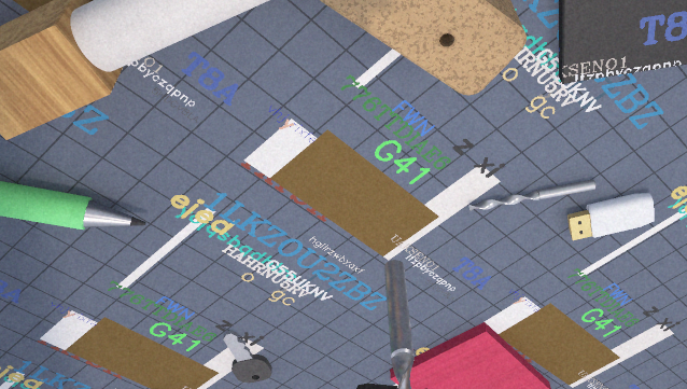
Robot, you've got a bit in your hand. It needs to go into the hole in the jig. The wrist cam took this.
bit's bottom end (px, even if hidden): (394, 265)
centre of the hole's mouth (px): (447, 41)
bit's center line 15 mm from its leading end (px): (399, 319)
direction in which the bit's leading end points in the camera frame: [-0.08, -0.58, 0.81]
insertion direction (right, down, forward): [-0.07, -0.61, 0.79]
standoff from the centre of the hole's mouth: 82.0 mm
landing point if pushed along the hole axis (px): (377, 69)
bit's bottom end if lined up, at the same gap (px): (495, 230)

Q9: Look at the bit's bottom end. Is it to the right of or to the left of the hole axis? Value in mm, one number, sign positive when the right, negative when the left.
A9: -22.6

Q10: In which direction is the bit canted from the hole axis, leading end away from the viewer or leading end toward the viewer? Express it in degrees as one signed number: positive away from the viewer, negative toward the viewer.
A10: 2

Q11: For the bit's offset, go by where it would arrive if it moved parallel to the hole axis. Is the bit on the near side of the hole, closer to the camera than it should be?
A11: No

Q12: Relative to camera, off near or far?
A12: Far
